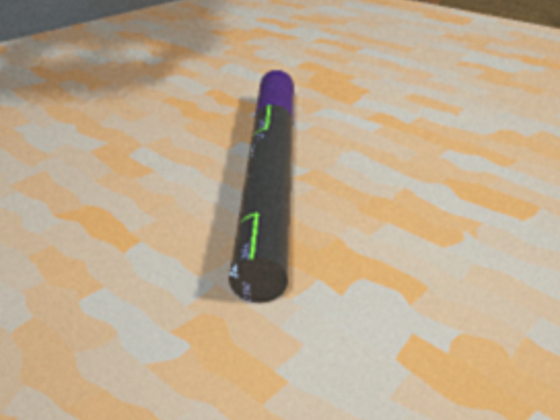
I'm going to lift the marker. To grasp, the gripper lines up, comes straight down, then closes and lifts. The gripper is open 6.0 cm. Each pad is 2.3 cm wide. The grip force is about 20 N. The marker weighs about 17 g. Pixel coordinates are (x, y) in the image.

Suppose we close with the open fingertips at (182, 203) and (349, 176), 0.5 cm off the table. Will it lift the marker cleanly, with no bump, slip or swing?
Yes
